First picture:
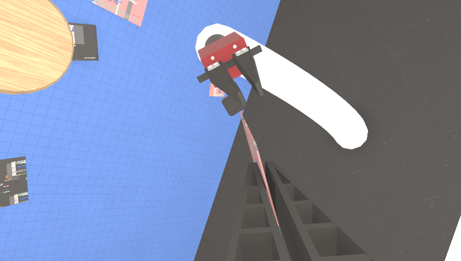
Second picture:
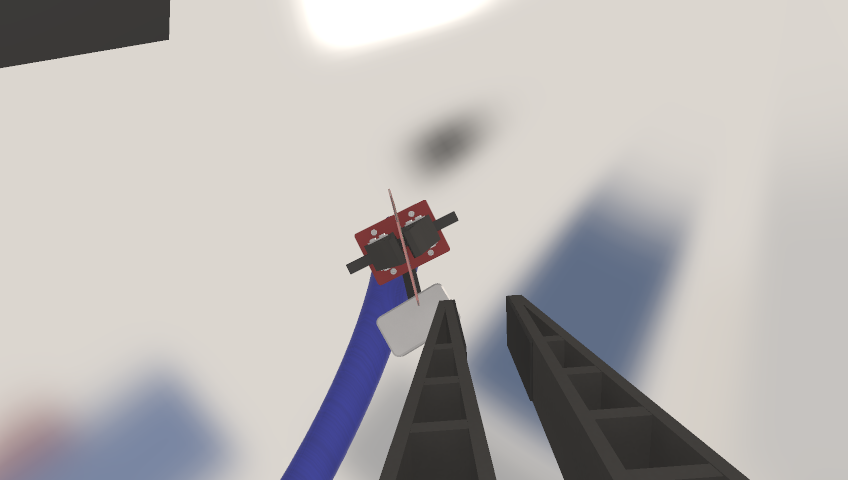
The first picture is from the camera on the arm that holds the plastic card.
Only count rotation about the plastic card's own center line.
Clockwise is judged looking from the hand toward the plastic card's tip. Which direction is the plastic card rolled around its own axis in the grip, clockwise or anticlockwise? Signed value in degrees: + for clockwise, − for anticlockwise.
-12
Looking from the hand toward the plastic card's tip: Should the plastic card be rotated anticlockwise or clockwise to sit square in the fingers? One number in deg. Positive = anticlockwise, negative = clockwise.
-12
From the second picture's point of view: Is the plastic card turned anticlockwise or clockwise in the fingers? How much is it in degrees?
Clockwise, 12 degrees
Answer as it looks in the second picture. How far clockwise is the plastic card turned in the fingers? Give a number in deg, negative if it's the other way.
12
